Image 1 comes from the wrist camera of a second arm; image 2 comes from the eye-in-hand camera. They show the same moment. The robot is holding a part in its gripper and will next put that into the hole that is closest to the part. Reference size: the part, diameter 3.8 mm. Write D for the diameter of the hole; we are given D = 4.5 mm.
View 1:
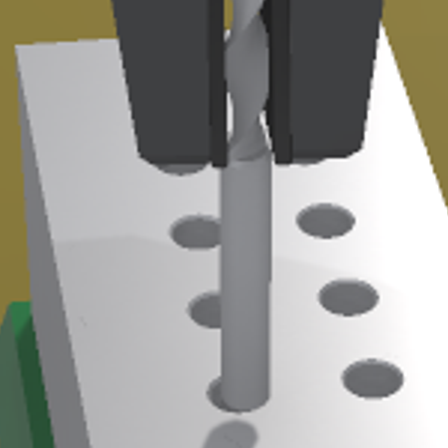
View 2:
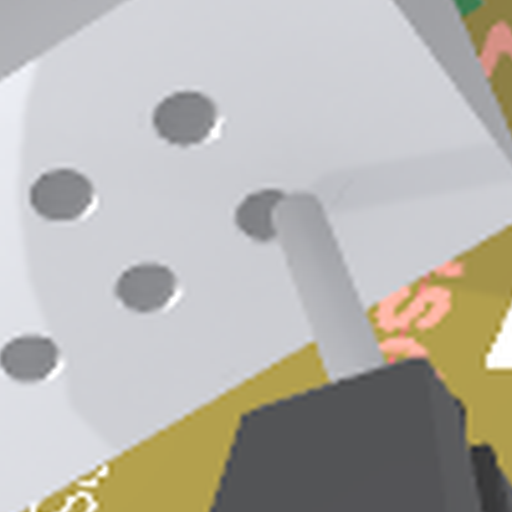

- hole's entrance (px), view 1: [238, 392]
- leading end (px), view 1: [245, 397]
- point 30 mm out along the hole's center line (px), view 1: [236, 76]
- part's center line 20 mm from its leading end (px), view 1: [245, 202]
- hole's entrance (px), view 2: [268, 217]
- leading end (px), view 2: [295, 211]
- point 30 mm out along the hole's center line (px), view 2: [335, 510]
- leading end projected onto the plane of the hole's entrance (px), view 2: [293, 199]
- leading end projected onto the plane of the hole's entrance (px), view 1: [245, 411]
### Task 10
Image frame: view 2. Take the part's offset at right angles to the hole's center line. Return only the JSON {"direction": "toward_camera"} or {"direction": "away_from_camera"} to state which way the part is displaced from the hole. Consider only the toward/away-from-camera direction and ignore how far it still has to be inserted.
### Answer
{"direction": "toward_camera"}
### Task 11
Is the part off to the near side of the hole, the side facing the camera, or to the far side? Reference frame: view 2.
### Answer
near
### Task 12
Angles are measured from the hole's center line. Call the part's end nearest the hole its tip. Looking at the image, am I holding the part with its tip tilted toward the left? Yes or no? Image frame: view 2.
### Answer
Yes
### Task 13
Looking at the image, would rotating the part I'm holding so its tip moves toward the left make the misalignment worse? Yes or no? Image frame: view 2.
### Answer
Yes
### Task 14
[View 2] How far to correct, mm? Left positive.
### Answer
2.1 mm
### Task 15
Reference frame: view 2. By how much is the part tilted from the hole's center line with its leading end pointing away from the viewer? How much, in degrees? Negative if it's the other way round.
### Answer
1
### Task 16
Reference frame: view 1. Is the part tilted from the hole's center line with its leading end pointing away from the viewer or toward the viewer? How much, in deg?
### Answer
4 degrees away
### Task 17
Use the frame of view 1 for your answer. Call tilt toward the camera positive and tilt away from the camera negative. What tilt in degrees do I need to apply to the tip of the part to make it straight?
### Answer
+4°
